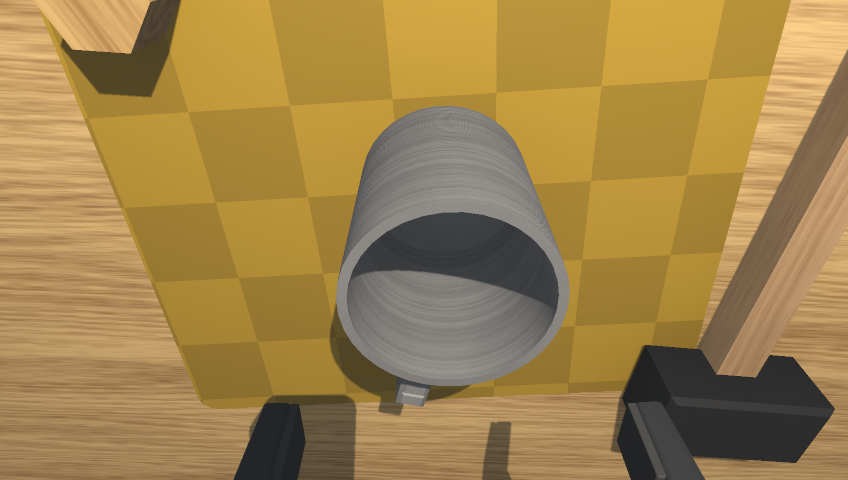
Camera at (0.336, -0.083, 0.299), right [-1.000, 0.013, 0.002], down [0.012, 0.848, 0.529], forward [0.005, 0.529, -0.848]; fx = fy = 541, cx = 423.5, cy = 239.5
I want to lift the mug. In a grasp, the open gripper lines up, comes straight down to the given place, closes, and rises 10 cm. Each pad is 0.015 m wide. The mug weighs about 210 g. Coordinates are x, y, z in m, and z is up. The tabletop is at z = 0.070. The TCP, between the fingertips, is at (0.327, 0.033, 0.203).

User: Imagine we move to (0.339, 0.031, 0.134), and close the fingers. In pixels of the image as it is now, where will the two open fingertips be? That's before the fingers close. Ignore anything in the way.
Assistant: (305, 267) and (532, 267)

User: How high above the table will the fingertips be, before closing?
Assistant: 0.064 m

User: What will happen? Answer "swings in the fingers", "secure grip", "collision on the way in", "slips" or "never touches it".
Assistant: collision on the way in
